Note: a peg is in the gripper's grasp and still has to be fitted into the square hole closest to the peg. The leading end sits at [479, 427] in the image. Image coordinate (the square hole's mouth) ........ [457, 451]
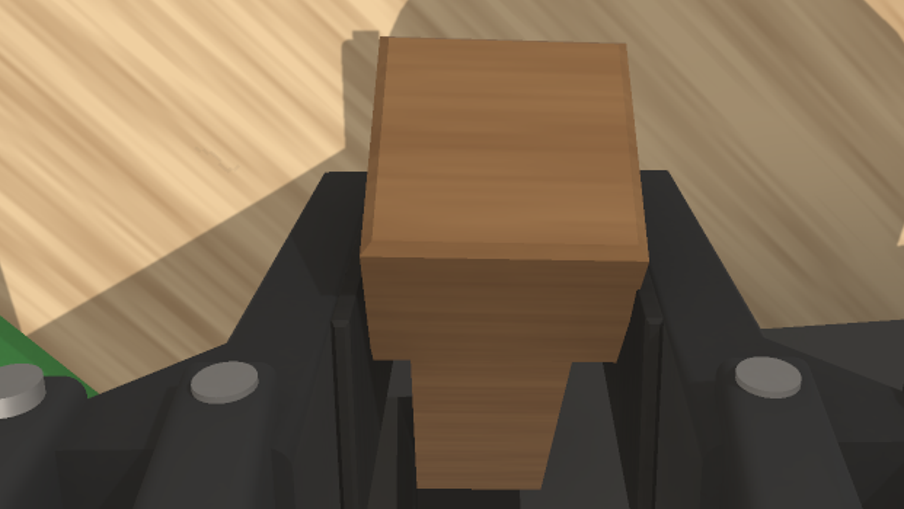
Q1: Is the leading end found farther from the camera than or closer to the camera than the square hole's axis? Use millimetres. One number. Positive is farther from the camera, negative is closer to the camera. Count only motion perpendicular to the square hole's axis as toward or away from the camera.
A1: 0
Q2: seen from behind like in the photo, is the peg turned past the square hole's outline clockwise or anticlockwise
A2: clockwise
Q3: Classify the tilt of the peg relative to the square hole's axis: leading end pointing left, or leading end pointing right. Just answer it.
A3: left
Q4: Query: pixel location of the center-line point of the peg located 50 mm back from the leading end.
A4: [493, 263]
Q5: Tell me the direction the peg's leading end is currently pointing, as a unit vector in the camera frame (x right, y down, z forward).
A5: [-0.06, 0.63, 0.78]
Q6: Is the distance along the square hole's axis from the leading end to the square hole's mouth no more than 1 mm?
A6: no
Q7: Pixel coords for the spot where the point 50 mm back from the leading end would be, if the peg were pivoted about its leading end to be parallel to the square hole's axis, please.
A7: [453, 267]
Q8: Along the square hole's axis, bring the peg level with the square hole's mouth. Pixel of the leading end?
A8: [482, 445]
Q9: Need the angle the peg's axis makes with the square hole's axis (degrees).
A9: 5°
